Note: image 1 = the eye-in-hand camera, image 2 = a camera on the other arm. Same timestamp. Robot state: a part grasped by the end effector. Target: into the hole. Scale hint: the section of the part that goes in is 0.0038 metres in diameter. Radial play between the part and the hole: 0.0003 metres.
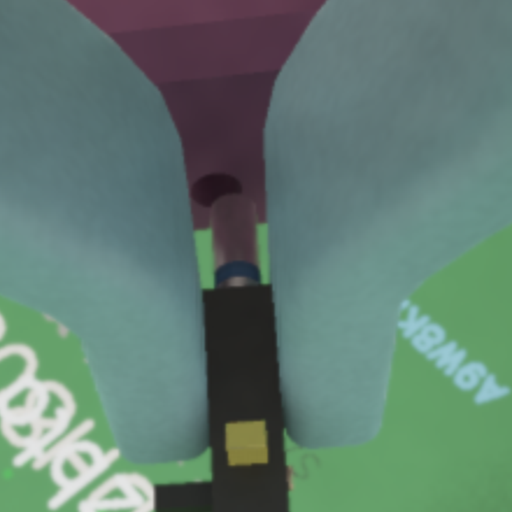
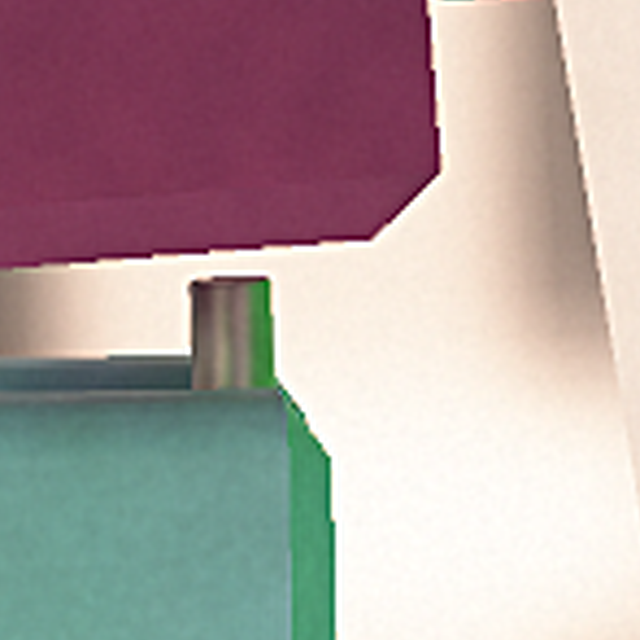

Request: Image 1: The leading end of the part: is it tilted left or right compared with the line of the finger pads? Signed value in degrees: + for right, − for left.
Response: 1
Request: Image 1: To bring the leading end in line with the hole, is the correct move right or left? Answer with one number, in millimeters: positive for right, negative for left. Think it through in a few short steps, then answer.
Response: Leading end at (233, 208), hole at (216, 190)
Gap along the axis ≈ 2.1 mm
Pushed straight in, it lands at (231, 188)
Its miss has a component of 15.1 px right
Scale that way ≈ 11.93 px/mm
Offset = 15.1 / 11.93 = 1.3 mm
So: -1.3
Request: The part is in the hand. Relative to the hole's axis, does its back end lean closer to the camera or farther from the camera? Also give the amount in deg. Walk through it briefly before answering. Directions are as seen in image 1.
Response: Leading end at (233, 208)
20 mm back along its center line: (246, 422)
If it were straight, that would be at (252, 426)
The difference has a component of 4.0 px closer to the camera
At about 5.73 px/mm, that's 4.0 / 5.73 = 0.7 mm
Its back end leans asin(0.7 / 20) = 2° that way, so its leading end points farther from the camera
So: closer, 2 degrees
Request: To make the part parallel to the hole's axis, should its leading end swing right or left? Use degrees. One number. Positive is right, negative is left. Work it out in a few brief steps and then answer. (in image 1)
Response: Leading end at (233, 208)
20 mm back along its center line: (246, 422)
If it were straight, that would be at (252, 426)
The difference has a component of 5.8 px left
At about 13.1 px/mm, that's 5.8 / 13.1 = 0.4 mm
Its back end leans asin(0.4 / 20) = 1° that way, so its leading end points right
So: -1
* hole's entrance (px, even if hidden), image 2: (227, 233)
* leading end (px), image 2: (229, 280)
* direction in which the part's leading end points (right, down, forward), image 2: [-0.05, -1.00, -0.04]
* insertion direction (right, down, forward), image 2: [-0.08, -1.00, -0.01]
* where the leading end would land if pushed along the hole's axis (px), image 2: (226, 234)
